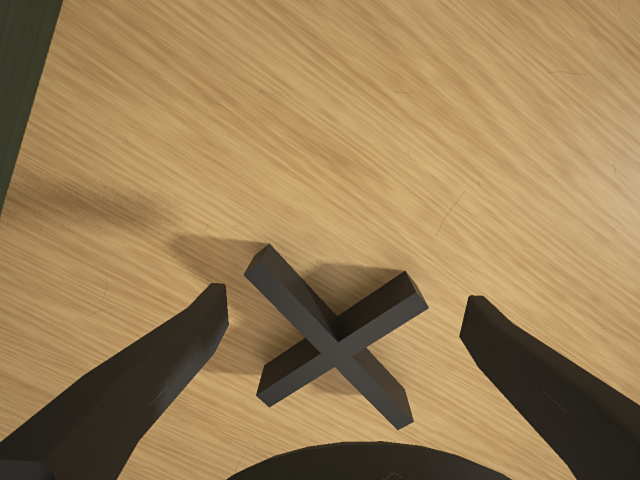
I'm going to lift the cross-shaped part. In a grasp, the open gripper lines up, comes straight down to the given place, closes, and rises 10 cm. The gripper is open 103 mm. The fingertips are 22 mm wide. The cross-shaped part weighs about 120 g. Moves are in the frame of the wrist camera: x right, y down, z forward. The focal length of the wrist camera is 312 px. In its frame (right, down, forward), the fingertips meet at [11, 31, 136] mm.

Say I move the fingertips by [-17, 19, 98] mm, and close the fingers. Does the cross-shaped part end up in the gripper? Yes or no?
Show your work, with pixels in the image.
Open fingertips: [243, 304] and [380, 310]
Their height above the table: 0 mm
Way in: a finger hits the cross-shaped part at [400, 323].
Answer: No
